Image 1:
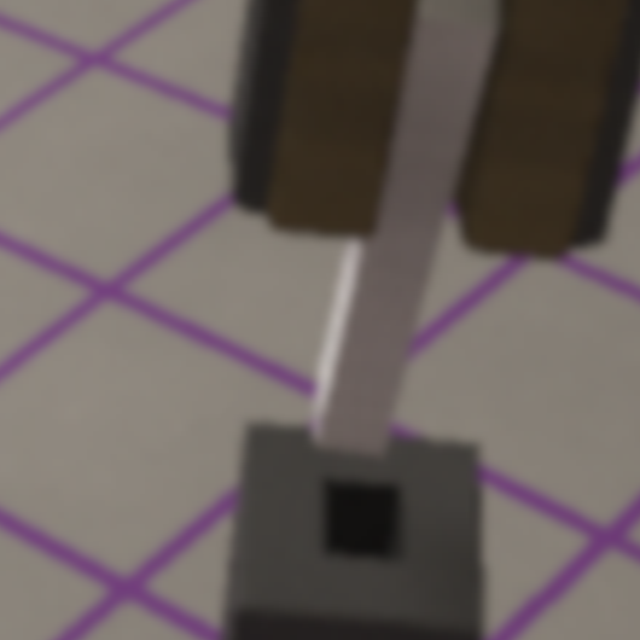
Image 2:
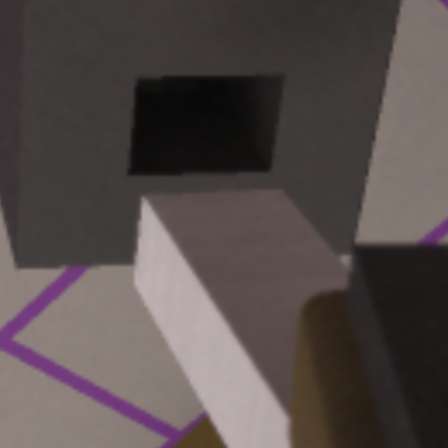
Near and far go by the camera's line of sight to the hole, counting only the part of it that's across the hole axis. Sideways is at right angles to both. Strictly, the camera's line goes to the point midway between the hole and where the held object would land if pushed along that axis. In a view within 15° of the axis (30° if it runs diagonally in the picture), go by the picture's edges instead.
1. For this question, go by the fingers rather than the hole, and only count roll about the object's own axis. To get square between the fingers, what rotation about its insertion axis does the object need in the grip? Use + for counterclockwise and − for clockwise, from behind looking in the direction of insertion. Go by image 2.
5°
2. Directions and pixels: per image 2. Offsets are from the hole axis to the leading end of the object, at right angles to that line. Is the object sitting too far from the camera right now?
Yes
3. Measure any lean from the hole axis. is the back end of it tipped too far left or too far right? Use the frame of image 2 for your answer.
right
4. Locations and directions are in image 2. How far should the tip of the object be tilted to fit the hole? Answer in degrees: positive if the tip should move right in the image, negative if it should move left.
+6°
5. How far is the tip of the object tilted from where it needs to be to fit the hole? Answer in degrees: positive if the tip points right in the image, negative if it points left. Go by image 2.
-6°
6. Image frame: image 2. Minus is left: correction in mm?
3 mm
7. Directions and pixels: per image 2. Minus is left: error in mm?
-3 mm
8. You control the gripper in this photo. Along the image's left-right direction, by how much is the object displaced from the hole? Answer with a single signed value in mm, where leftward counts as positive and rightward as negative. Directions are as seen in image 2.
+3 mm
